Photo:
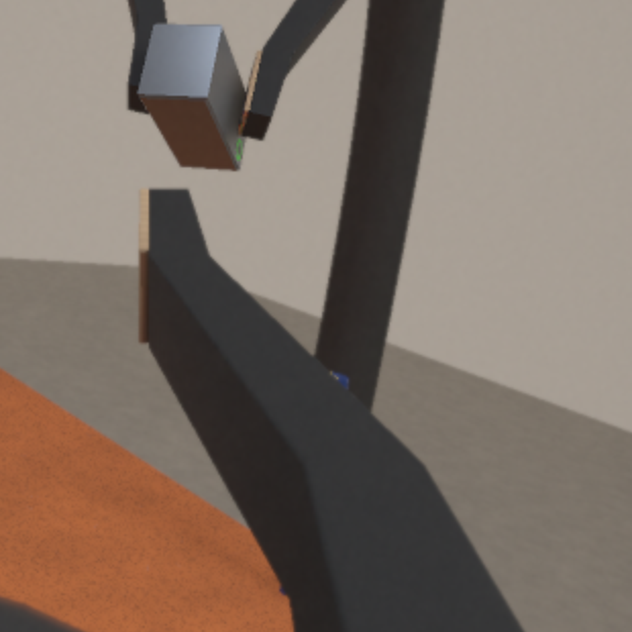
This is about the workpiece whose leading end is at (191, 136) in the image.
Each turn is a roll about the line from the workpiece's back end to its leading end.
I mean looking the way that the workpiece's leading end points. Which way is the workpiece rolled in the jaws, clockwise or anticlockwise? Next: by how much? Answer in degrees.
18 degrees clockwise

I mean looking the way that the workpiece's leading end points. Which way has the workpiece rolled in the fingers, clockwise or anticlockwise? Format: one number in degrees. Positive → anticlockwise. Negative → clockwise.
-18

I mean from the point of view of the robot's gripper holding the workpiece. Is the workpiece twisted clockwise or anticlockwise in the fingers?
Clockwise
